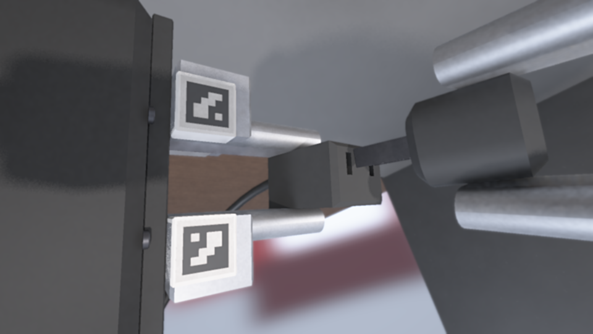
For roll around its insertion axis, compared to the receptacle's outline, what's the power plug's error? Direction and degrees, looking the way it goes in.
Counterclockwise 8°

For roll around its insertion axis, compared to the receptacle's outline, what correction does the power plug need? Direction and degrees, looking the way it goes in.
Clockwise 8°

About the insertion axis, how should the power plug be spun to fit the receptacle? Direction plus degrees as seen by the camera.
CW 8°

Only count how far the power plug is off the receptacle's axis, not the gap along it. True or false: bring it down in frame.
True

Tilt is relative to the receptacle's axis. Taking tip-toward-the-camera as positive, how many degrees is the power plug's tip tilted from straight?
7 degrees
